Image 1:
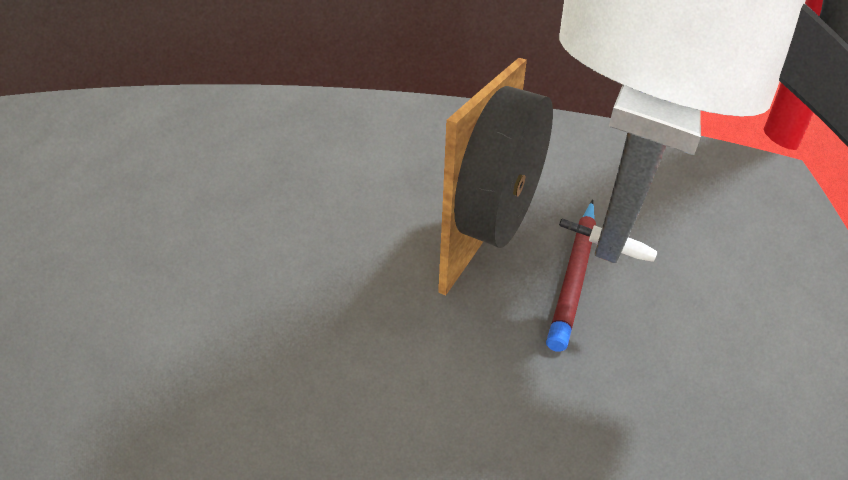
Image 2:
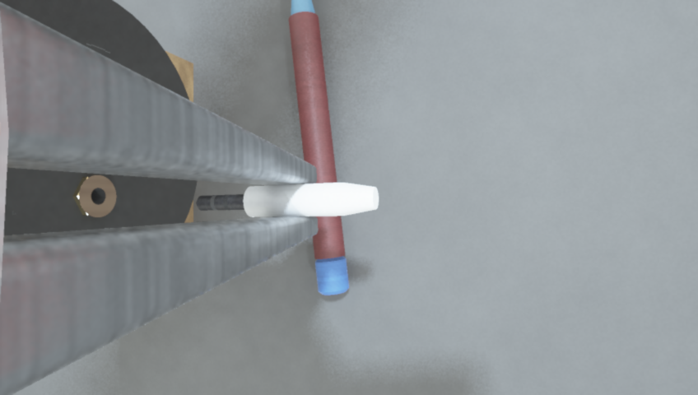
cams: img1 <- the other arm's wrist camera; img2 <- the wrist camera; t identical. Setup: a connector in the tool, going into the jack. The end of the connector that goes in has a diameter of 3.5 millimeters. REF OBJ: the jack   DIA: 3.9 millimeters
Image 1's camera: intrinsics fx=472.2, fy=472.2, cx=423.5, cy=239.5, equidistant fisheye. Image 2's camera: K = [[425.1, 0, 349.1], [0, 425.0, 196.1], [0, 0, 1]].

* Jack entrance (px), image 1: (521, 185)
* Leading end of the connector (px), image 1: (560, 221)
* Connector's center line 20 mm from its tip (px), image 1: (604, 238)
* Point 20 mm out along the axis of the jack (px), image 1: (566, 201)
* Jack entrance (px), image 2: (98, 196)
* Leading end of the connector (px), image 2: (199, 203)
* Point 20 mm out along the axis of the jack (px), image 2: (169, 195)
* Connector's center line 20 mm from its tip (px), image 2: (275, 201)
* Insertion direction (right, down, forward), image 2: [-0.95, 0.01, 0.32]
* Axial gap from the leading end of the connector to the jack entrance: 20.0 mm
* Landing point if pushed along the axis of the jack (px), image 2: (132, 203)
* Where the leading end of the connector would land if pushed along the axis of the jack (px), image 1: (516, 206)
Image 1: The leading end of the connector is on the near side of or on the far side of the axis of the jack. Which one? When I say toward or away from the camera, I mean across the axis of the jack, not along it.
Far side
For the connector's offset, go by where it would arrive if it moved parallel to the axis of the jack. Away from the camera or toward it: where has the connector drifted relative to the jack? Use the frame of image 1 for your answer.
Away from it
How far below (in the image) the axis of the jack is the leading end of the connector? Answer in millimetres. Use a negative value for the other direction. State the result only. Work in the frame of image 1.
8.8
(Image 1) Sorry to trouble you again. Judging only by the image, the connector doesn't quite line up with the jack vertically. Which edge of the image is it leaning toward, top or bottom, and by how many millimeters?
Bottom, 8.8 mm
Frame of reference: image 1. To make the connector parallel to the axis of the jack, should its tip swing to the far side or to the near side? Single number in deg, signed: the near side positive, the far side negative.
-1
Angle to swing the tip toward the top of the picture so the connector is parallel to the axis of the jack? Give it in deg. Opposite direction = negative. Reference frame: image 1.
1
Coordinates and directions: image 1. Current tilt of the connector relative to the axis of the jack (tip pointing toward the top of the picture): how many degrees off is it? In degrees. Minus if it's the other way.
-1
